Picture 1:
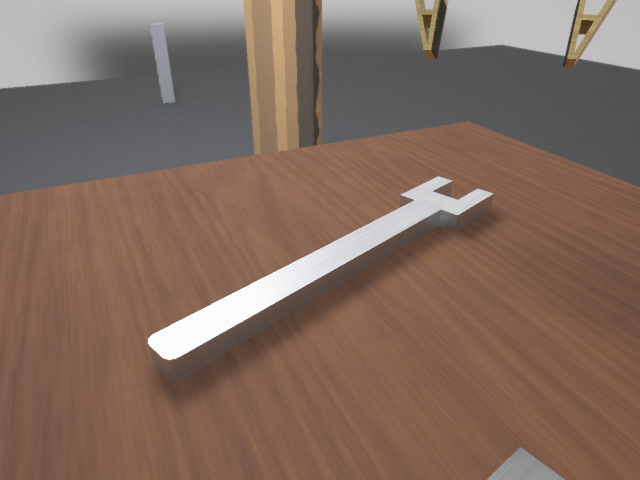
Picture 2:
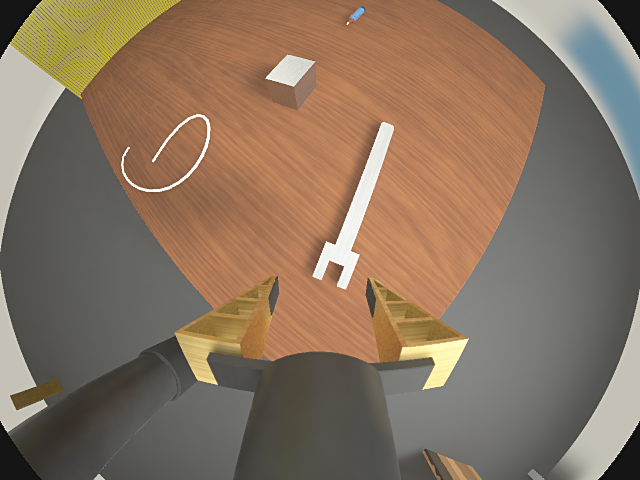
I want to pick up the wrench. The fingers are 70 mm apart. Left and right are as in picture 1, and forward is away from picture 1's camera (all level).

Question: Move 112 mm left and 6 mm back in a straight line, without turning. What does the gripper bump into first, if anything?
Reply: Nothing
